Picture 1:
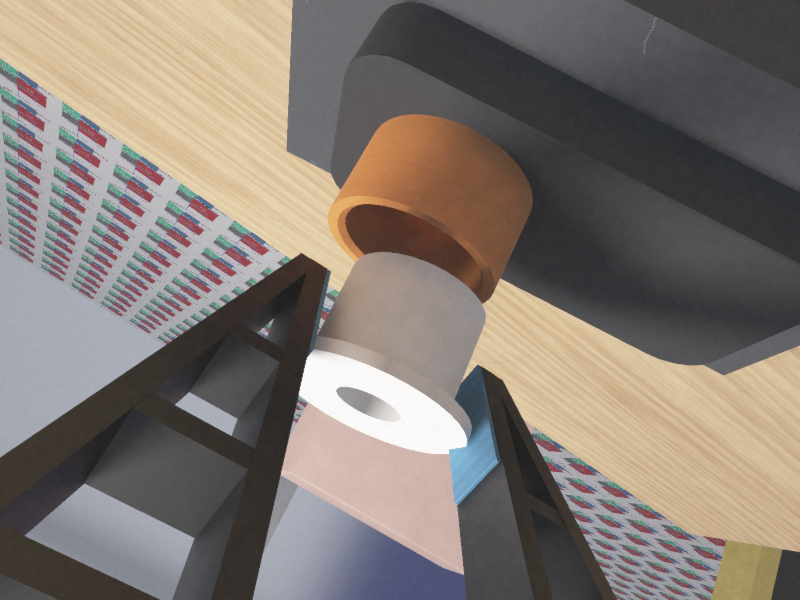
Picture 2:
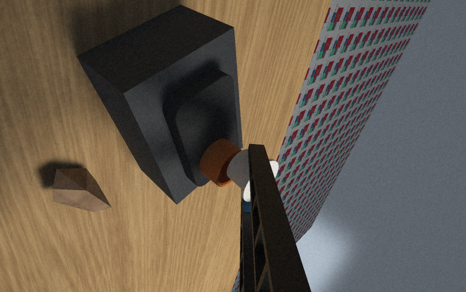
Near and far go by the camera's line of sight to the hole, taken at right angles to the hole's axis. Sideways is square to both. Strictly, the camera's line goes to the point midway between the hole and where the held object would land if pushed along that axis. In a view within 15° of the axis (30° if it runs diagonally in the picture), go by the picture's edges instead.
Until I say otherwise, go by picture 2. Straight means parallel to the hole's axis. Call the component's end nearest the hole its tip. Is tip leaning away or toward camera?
away
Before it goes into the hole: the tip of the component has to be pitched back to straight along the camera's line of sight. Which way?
Toward the lens
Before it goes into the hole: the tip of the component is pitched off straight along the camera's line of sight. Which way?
Away from the lens
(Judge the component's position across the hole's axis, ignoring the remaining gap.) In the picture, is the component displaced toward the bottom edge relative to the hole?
No
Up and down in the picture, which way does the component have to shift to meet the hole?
Down
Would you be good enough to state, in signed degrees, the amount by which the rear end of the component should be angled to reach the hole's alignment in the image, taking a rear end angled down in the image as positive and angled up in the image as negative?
-3°
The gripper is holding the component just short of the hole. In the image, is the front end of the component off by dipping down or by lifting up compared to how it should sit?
up
